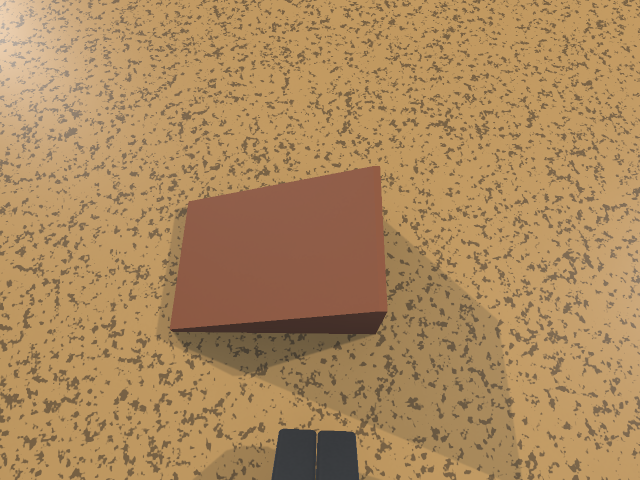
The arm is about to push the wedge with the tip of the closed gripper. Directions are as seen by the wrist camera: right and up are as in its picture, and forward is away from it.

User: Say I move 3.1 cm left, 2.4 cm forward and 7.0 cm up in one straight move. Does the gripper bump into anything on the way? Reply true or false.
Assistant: true
